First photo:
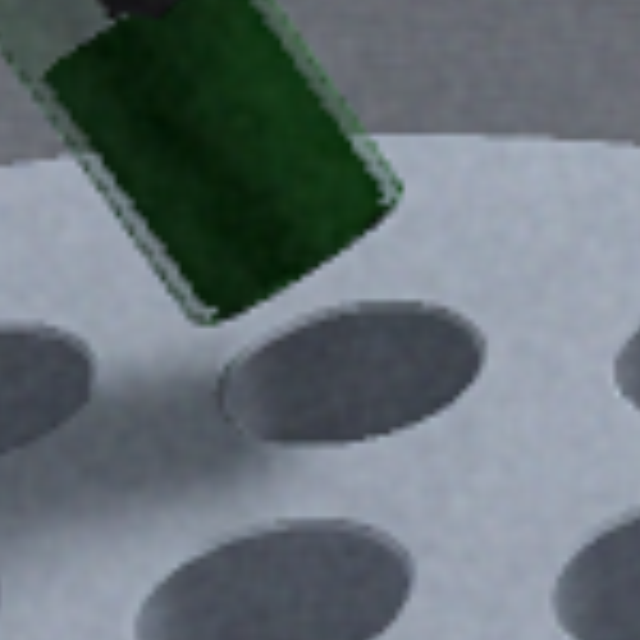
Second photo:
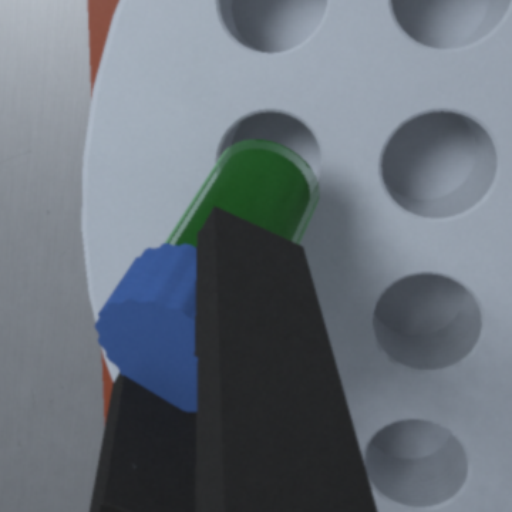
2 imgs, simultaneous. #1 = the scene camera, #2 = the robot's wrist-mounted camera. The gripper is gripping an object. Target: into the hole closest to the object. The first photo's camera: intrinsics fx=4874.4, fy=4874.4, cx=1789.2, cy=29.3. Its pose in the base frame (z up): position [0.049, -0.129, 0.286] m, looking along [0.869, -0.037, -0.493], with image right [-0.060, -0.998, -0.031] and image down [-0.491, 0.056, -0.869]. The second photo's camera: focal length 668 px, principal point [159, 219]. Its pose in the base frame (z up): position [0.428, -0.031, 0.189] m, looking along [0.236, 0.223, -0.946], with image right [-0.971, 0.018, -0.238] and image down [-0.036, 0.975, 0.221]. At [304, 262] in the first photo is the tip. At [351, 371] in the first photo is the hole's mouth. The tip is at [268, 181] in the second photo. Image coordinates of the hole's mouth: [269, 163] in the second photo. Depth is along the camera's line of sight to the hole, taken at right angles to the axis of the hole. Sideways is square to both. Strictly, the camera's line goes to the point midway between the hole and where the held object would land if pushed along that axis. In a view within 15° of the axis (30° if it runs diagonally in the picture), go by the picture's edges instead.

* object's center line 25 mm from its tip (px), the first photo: [147, 38]
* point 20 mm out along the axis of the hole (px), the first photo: [313, 189]
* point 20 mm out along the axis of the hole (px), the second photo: [261, 177]
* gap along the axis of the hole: 12.7 mm
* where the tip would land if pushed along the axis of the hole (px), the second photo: [272, 172]
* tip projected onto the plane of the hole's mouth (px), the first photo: [329, 377]
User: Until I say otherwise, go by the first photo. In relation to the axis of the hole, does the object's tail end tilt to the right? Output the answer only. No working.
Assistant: no
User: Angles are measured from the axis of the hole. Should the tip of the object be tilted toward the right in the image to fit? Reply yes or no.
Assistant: no
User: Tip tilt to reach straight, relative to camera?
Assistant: 24° away from the camera.
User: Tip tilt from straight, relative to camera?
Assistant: 24° toward the camera.
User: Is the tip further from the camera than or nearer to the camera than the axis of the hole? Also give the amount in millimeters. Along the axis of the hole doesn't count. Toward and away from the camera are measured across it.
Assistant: nearer, 0.2 mm
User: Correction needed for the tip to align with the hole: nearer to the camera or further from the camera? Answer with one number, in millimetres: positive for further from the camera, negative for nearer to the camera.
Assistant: 0.2
